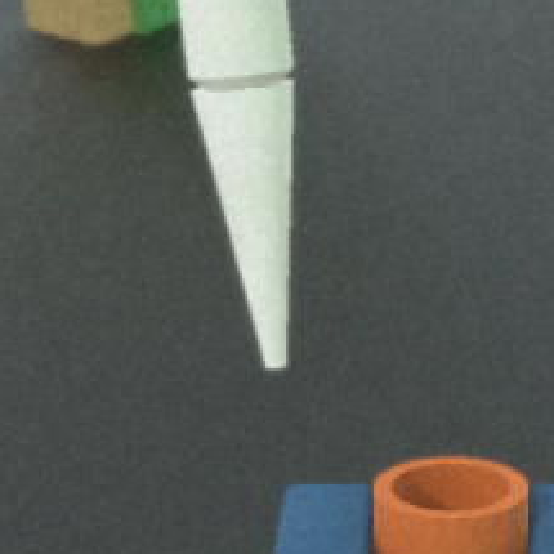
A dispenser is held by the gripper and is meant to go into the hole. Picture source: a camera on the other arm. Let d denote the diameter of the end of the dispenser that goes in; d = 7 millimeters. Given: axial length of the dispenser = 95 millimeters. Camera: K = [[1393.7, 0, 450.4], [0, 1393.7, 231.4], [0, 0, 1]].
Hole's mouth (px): (450, 486)
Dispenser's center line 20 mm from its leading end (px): (243, 91)
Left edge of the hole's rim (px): (390, 487)
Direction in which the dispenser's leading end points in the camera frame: [0.09, 0.97, 0.21]
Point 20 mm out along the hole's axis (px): (450, 220)
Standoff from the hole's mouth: 9.2 mm
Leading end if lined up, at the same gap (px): (450, 367)
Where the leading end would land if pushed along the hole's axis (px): (279, 484)

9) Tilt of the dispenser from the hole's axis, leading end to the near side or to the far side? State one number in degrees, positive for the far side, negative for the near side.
-1

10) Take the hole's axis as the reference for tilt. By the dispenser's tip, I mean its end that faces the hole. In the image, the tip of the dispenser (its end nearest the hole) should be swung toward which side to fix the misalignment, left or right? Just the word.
left

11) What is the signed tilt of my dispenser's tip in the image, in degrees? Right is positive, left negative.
5°

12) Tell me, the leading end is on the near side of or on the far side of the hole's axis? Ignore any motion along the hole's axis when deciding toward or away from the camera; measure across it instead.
Far side

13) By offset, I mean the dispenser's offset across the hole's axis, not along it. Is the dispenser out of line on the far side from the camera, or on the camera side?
On the far side from the camera, 1.1 mm.
